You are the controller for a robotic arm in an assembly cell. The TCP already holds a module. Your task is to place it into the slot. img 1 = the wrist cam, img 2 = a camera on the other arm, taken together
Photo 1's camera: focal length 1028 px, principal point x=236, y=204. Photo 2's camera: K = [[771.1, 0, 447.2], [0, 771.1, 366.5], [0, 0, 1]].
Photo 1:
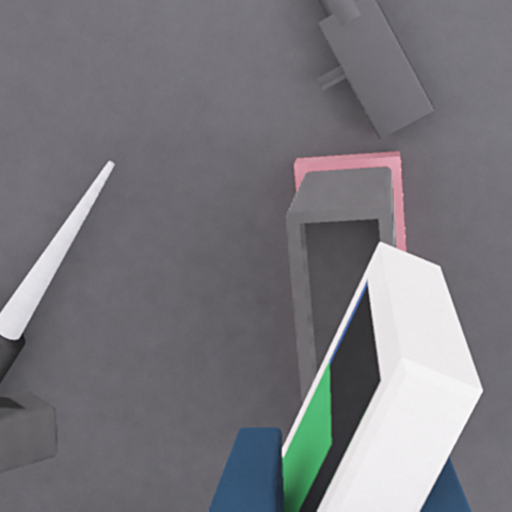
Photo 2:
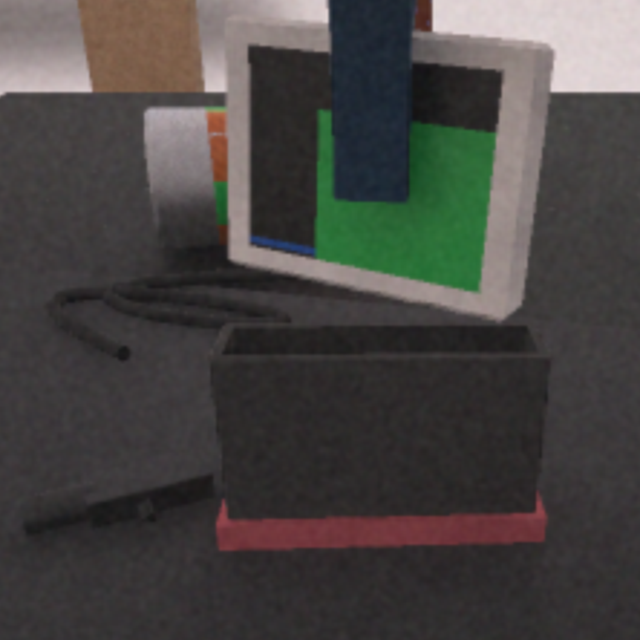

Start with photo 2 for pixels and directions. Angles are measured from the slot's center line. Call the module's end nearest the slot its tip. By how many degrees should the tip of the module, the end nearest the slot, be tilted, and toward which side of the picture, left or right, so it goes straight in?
4° to the right
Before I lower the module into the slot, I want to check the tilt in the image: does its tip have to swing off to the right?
Yes
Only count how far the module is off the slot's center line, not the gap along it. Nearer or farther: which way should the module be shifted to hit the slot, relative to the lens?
Farther
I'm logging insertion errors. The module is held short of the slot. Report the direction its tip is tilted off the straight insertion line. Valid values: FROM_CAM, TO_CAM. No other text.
TO_CAM
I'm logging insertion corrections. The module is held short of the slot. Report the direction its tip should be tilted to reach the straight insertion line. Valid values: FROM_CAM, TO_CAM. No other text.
FROM_CAM
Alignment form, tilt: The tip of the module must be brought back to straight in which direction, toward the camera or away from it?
The tip must be brought back 4° away from the camera.
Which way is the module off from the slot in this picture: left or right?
left
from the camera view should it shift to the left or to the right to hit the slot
to the right
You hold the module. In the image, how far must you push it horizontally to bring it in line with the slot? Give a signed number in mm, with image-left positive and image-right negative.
-2.6 mm
